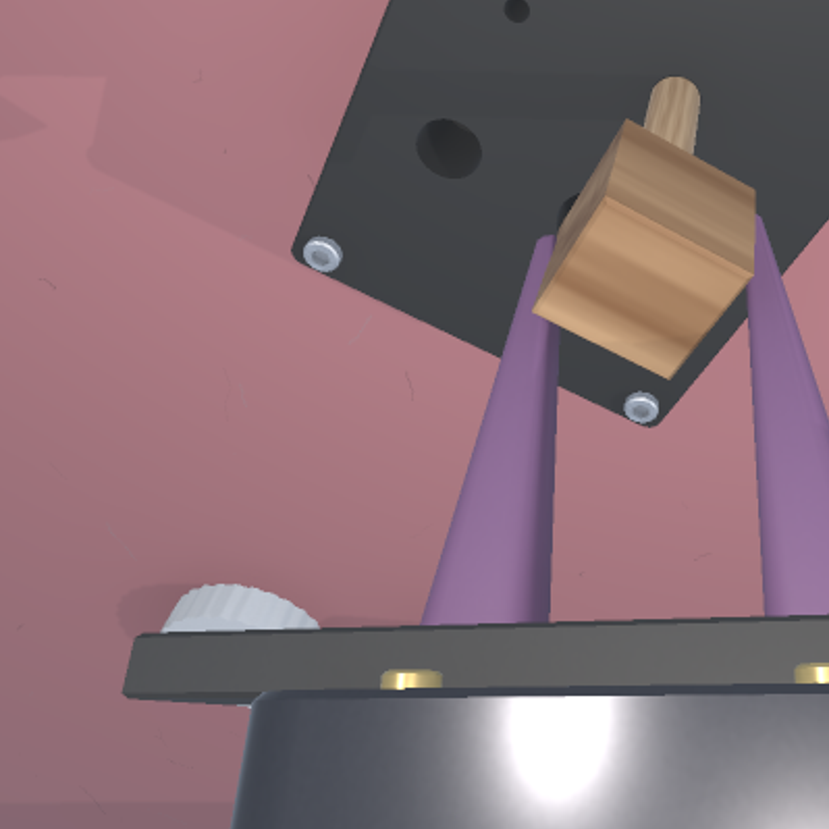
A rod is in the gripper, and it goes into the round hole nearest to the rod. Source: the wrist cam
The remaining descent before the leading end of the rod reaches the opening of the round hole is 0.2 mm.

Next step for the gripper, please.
It's lined up and straight, so slide it straight in.
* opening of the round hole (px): (675, 99)
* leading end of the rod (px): (675, 100)
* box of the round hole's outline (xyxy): [650, 75, 700, 122]
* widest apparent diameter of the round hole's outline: 51 px
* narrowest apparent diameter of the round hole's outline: 47 px
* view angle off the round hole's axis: 24.9°
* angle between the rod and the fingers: 28.4°
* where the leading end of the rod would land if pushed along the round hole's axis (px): (675, 99)
